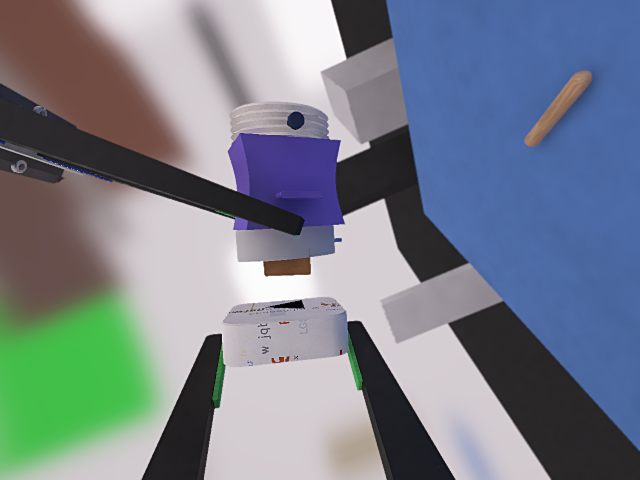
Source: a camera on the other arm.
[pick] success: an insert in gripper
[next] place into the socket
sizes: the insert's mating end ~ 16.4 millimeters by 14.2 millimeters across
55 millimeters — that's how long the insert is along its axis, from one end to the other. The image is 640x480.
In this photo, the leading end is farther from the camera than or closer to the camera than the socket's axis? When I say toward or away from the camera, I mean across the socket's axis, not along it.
closer
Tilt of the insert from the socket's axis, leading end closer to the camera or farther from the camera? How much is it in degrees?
3 deg farther
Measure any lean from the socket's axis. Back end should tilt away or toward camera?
away
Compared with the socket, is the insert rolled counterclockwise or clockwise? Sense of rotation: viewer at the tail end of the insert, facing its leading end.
counterclockwise
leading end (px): (290, 273)
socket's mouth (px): (290, 305)
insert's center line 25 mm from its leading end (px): (285, 203)
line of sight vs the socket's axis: 79 deg
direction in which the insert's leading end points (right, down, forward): [0.05, 1.00, 0.06]
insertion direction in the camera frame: [0.06, 1.00, 0.00]
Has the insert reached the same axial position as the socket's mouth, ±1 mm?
no
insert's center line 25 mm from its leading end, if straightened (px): (285, 203)
